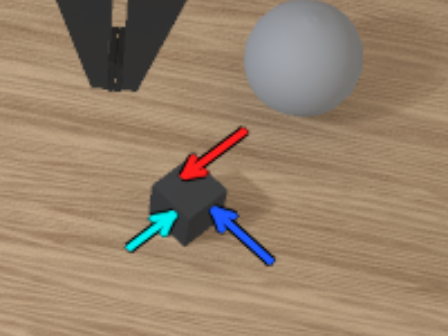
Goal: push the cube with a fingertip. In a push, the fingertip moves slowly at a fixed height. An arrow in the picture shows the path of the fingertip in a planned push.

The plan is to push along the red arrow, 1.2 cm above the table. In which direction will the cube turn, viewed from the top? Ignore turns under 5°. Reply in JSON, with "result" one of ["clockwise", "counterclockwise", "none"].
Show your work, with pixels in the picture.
The push goes from (243, 131) to (184, 175).
In the picture, it goes mostly left.
The center of mass is at (187, 202).
The push's line passes above the center of mass.
Pushing left, above the center of mass, turns it counterclockwise.
Answer: {"result": "counterclockwise"}
